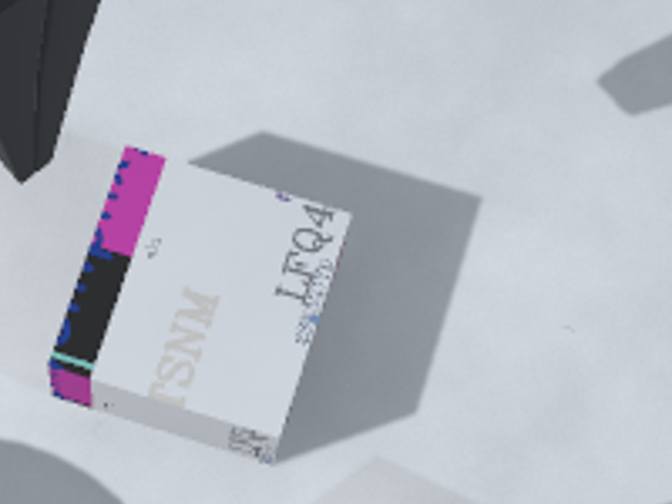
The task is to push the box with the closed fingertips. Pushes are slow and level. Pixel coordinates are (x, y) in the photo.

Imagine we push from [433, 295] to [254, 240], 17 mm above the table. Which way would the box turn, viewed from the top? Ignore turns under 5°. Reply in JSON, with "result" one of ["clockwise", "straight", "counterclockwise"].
{"result": "counterclockwise"}
